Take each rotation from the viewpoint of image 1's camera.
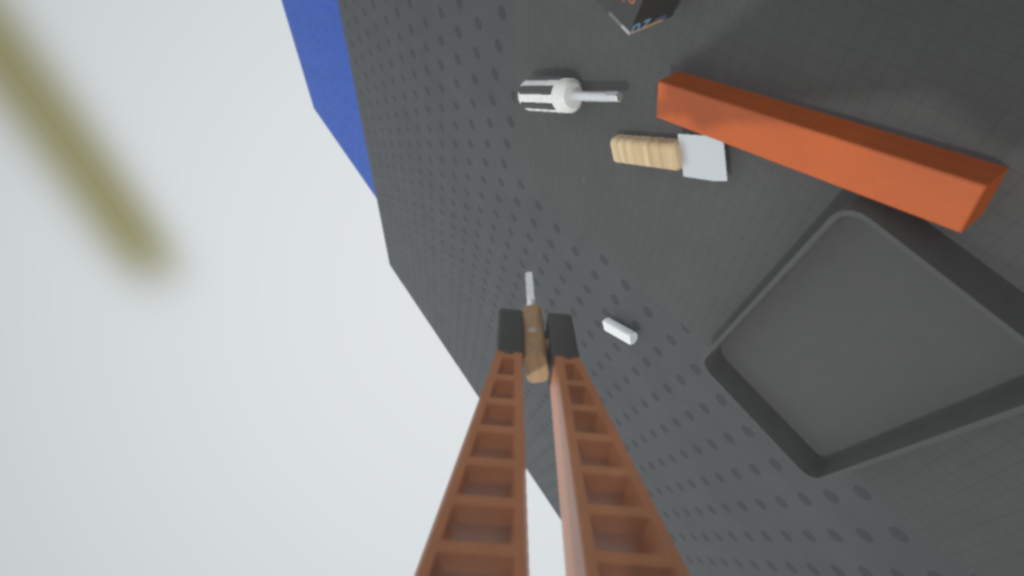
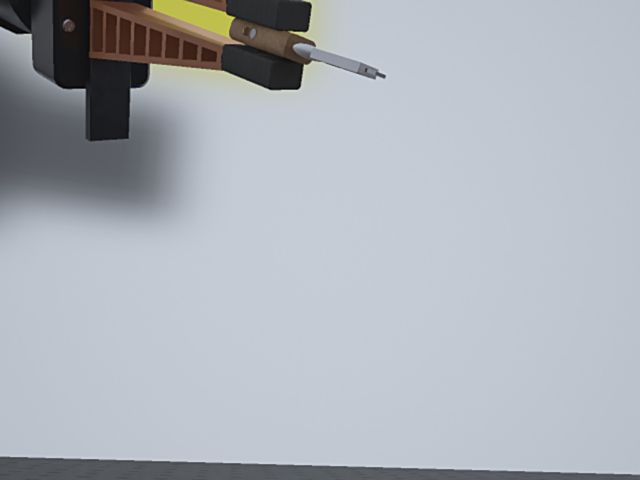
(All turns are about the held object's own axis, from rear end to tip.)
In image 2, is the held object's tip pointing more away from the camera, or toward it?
Toward

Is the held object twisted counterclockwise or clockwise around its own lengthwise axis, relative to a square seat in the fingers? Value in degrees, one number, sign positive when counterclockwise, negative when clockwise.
14.8

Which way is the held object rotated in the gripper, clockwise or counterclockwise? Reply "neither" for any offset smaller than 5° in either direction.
Counterclockwise
